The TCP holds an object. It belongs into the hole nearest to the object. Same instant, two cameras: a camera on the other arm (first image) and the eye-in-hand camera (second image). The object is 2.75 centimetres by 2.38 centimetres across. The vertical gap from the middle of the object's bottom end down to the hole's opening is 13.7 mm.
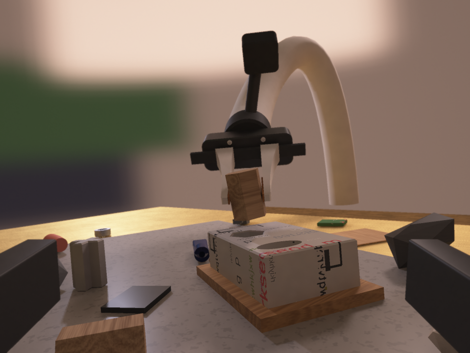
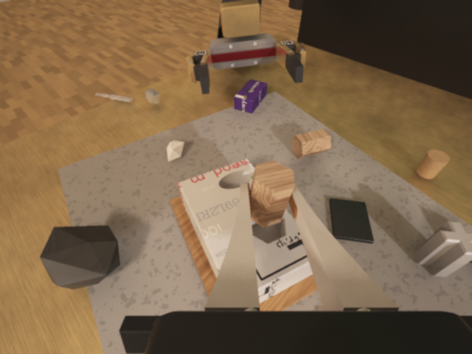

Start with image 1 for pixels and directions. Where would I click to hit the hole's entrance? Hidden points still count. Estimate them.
(247, 233)
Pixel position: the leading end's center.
(250, 216)
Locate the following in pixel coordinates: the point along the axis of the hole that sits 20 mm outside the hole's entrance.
(245, 208)
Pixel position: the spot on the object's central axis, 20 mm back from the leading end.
(245, 191)
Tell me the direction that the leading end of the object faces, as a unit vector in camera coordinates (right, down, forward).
[0.20, 0.98, 0.07]
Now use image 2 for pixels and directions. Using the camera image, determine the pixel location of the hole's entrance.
(267, 225)
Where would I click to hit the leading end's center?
(263, 211)
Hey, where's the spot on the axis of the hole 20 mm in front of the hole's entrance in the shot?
(270, 209)
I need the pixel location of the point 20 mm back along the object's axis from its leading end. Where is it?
(269, 192)
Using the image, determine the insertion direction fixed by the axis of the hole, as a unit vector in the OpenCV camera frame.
[0.00, 0.68, 0.74]
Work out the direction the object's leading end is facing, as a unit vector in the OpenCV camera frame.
[-0.11, 0.72, 0.69]
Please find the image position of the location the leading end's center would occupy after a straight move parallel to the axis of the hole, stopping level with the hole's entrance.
(262, 222)
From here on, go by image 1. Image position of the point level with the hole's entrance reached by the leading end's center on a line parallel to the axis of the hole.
(252, 234)
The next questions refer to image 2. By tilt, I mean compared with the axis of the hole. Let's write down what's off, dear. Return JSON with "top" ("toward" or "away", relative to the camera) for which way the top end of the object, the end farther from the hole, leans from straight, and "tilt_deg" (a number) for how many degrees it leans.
{"top": "away", "tilt_deg": 5}
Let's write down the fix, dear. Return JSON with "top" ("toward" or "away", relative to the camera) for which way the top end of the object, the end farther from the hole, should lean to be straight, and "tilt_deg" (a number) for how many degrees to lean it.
{"top": "toward", "tilt_deg": 5}
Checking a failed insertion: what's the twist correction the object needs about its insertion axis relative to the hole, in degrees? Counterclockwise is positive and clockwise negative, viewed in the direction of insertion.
3°
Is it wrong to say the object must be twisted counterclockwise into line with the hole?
No
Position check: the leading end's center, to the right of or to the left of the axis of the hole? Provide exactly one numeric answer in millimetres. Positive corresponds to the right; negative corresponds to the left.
-4.3
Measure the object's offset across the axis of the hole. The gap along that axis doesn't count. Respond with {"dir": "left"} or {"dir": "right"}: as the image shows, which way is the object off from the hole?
{"dir": "left"}
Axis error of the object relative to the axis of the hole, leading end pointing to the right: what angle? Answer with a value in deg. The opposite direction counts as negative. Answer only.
-6
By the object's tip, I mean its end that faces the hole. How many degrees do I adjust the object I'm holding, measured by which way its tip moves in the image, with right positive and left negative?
6°
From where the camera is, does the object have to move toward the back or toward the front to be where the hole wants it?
front
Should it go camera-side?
Yes.
